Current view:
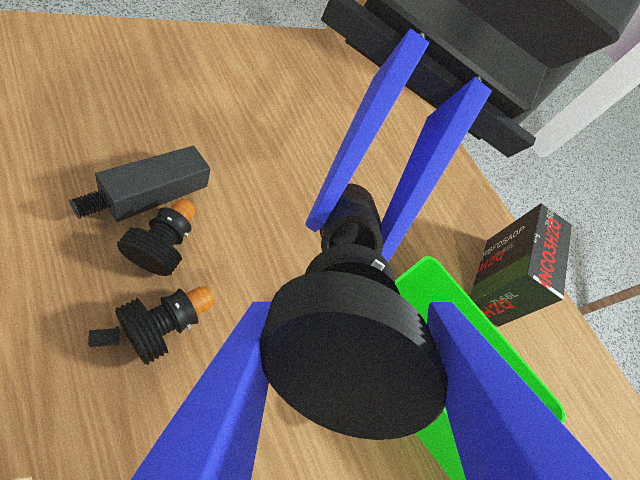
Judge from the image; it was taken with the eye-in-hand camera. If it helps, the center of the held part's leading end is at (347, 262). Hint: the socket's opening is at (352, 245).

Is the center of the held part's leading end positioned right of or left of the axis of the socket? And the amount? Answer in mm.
left, 2.3 mm
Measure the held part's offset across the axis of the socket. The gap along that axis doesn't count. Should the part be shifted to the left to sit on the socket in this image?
No
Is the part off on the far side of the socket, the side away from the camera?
No
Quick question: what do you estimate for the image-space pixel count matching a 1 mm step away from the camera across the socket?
2.3
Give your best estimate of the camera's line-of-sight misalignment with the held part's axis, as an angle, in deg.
25°
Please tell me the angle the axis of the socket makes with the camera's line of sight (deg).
22°
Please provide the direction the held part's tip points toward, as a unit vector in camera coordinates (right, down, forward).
[0.04, -0.37, 0.93]
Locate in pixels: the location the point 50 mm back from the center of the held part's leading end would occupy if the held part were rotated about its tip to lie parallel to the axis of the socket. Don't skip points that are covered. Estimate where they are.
(353, 353)
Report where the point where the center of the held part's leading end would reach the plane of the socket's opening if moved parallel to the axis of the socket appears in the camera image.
(346, 243)
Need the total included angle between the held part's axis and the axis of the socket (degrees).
0°
